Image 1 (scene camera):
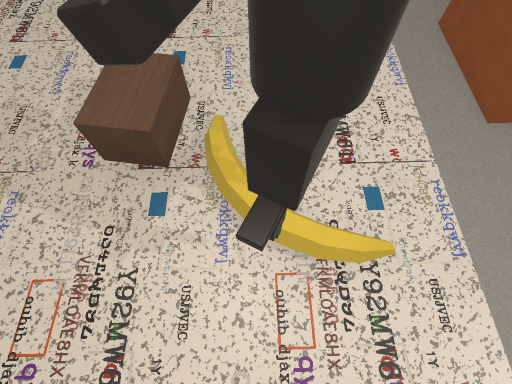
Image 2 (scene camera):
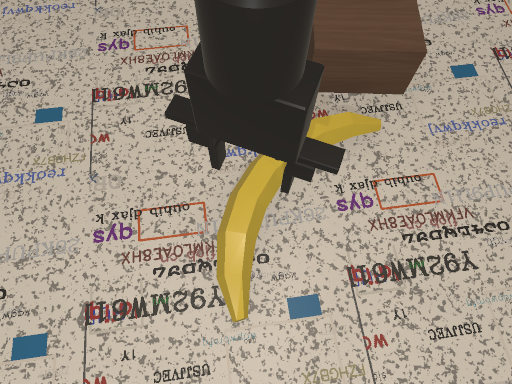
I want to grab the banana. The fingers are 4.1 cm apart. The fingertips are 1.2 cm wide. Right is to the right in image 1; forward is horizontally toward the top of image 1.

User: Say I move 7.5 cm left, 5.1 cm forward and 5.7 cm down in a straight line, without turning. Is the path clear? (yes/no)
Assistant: no
